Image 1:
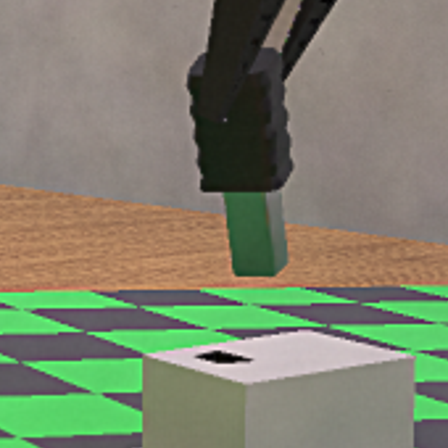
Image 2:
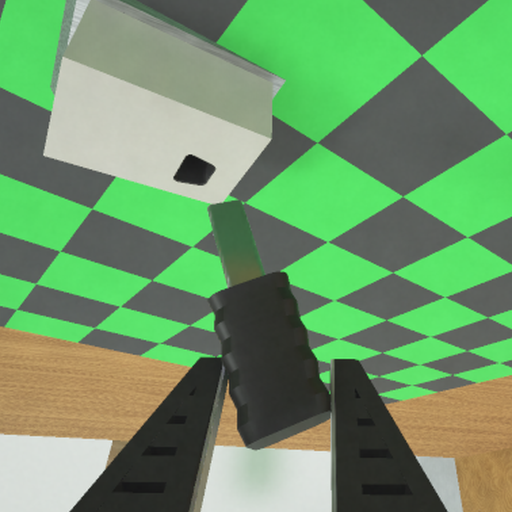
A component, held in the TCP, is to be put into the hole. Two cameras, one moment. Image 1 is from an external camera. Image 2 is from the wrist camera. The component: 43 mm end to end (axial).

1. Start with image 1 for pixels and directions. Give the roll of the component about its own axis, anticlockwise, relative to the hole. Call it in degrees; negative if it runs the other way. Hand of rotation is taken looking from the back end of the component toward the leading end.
35
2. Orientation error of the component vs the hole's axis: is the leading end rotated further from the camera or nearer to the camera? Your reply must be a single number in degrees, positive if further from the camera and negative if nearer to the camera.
16
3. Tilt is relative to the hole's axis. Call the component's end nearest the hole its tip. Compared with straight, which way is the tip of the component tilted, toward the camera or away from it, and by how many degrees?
Away from the camera, 16°
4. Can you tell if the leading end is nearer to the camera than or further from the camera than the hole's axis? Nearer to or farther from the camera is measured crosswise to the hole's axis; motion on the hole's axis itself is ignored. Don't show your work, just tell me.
Nearer
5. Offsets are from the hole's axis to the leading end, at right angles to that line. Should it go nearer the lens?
No
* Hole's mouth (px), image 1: x=221, y=357
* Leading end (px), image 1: x=258, y=269
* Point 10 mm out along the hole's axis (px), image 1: x=222, y=309
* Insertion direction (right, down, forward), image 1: [0.02, 0.99, 0.16]
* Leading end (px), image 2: x=228, y=213
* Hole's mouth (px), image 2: x=195, y=172
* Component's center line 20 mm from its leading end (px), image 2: x=253, y=300
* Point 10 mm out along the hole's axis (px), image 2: x=190, y=203
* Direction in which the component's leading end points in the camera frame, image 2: [-0.36, -0.78, 0.51]
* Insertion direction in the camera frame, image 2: [-0.06, -0.81, 0.58]
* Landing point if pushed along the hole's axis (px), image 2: x=234, y=141
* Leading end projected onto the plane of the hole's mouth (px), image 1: x=256, y=374
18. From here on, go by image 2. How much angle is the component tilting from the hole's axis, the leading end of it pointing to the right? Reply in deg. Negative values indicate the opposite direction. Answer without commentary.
-17
